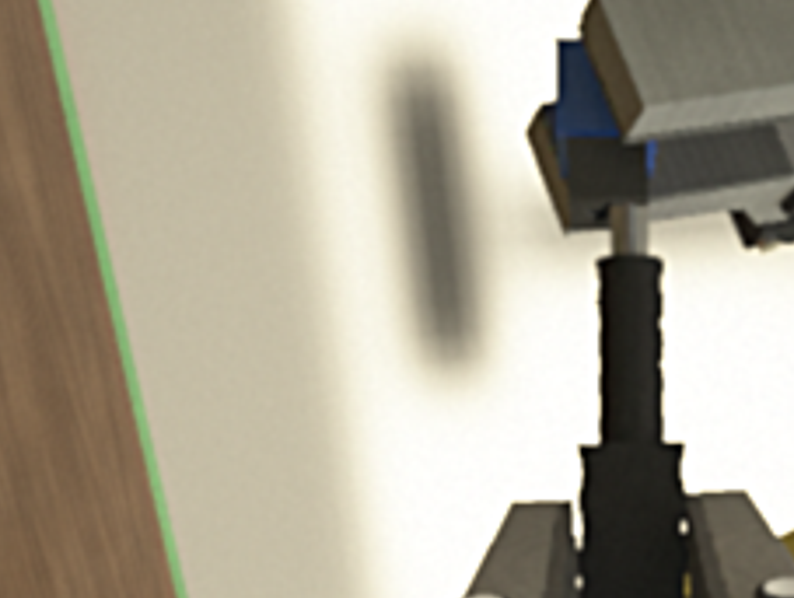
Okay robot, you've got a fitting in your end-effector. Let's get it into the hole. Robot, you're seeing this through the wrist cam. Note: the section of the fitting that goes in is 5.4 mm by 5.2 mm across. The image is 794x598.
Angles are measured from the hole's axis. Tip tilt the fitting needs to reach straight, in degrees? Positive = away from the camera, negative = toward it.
+4°
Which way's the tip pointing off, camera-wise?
Toward the camera.
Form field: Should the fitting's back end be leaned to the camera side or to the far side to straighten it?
The back end should be leaned 4° to the camera side.
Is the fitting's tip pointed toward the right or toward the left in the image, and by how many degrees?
Toward the right, 2°
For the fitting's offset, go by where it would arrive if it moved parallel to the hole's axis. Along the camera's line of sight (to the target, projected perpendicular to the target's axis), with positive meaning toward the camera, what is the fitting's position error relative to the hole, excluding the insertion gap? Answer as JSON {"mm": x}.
{"mm": 7.9}
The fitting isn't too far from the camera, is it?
No, it isn't.
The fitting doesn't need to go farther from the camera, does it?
Yes, it does.
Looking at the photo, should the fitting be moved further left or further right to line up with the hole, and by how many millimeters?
Further left, 3.0 mm
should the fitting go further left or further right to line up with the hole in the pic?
further left
